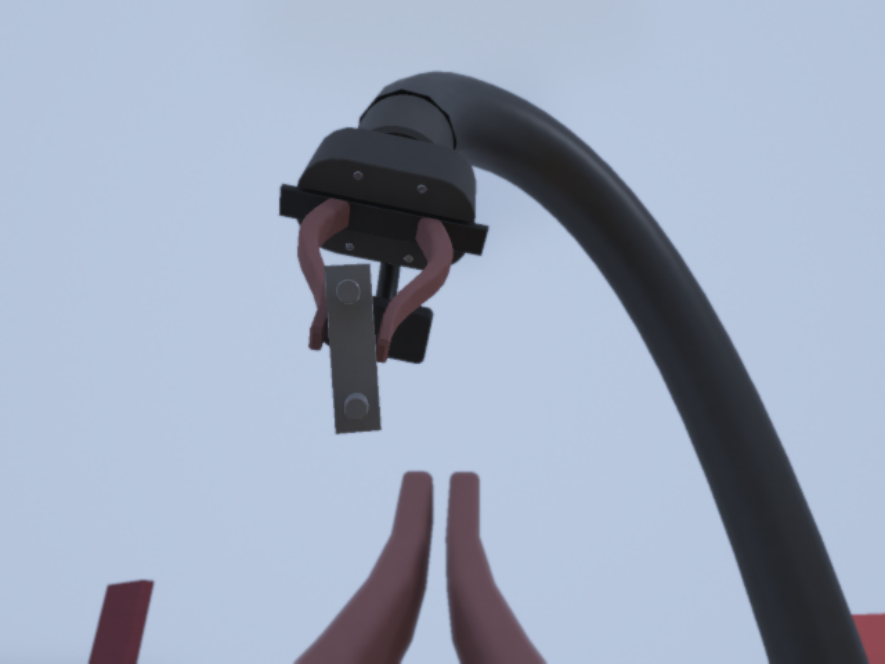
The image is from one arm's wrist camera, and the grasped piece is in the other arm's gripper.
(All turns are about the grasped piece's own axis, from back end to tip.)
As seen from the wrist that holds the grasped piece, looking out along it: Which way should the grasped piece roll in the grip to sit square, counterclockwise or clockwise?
Counterclockwise
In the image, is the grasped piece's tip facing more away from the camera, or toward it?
Toward
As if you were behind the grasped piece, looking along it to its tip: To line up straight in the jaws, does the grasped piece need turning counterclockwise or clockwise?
Counterclockwise
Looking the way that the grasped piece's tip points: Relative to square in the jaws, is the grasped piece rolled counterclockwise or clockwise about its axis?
Clockwise
